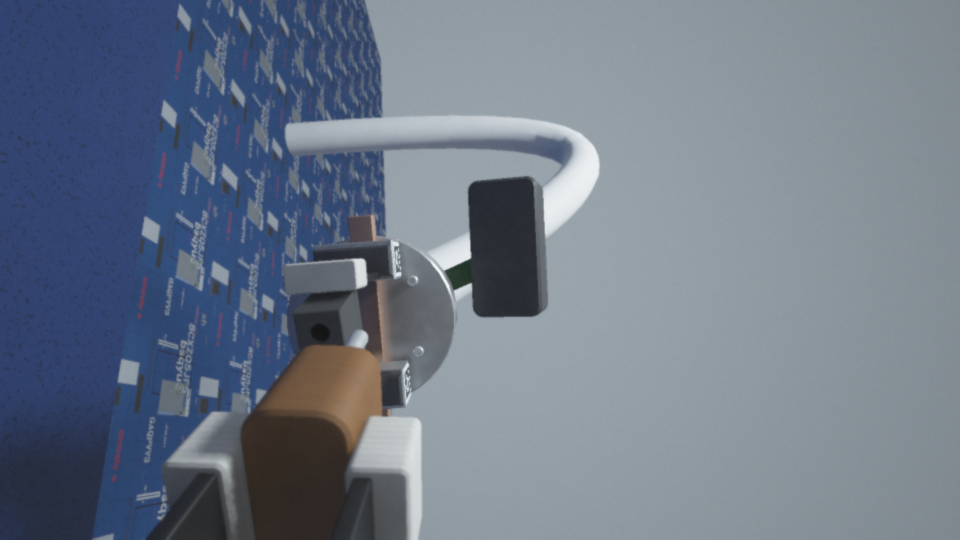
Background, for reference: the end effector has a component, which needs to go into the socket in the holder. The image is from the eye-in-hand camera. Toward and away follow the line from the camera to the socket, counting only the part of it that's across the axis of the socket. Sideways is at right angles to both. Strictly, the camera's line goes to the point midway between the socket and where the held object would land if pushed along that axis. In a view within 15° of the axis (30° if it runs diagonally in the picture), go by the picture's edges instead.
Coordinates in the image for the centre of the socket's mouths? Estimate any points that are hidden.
(324, 360)
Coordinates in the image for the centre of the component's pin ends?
(361, 370)
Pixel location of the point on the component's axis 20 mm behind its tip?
(338, 418)
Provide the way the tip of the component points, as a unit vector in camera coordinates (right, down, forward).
[0.00, -0.31, 0.95]
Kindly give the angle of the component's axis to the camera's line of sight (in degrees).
33.3°
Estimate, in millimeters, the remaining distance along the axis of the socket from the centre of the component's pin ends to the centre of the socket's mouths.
29.7 mm
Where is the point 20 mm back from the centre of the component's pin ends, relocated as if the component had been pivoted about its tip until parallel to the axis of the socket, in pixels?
(342, 414)
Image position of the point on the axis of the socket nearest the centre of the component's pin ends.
(292, 412)
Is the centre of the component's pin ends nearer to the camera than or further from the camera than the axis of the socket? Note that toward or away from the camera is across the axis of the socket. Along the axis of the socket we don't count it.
Nearer
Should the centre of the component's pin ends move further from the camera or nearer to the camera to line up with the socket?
Further
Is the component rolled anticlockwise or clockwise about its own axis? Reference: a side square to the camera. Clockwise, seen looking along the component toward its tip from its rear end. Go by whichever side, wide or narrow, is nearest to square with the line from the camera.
Anticlockwise
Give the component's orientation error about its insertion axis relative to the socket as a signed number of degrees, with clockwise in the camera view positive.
5.9°
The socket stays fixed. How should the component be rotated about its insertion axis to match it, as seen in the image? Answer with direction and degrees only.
counterclockwise 5.9 degrees
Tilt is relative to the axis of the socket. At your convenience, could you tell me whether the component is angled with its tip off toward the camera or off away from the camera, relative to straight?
Toward
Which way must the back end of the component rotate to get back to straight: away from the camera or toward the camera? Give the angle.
Toward the camera, 3.7°
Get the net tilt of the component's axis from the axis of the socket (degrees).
3.8°
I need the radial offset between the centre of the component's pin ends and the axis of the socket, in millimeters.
22.0 mm
